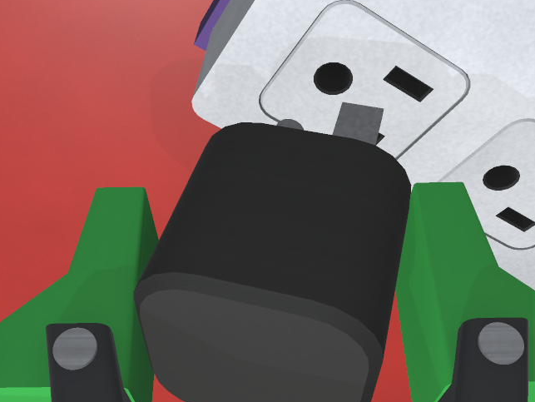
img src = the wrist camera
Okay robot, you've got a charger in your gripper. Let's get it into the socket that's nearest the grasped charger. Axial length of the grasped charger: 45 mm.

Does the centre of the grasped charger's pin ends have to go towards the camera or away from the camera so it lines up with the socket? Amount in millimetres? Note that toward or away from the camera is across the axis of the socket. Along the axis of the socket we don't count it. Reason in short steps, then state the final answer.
Tip at [326, 134], socket at [360, 95]
Gap along the axis ≈ 12.4 mm
Pushed straight in, it lands at [329, 87]
Its miss has a component of 7.4 px towards the camera
Scale that way ≈ 4.79 px/mm
Offset = 7.4 / 4.79 = 1.5 mm
So: Away, 1.5 mm
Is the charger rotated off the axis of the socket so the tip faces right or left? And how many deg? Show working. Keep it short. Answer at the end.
Tip at [326, 134]
30 mm back along its center line: [281, 276]
If it were straight, that would be at [315, 284]
The difference has a component of 34.3 px left
At about 7.56 px/mm, that's 34.3 / 7.56 = 4.5 mm
Its back end leans asin(4.5 / 30) = 9° that way, so its tip points right
So: Right, 9°
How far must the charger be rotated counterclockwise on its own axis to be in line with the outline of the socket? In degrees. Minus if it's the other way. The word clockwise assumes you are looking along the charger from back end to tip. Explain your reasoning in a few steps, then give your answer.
Across its tip, its midline runs from [276, 126] to [376, 143]
Matched to the socket, that would run from [284, 106] to [366, 162]
So it's rolled about 31° counterclockwise
So: -31
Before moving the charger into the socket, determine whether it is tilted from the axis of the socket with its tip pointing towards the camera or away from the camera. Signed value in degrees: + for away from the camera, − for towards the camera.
2
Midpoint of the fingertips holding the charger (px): [277, 223]
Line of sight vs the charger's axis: 40°
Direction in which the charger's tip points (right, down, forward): [0.27, -0.75, 0.61]
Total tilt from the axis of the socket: 9°
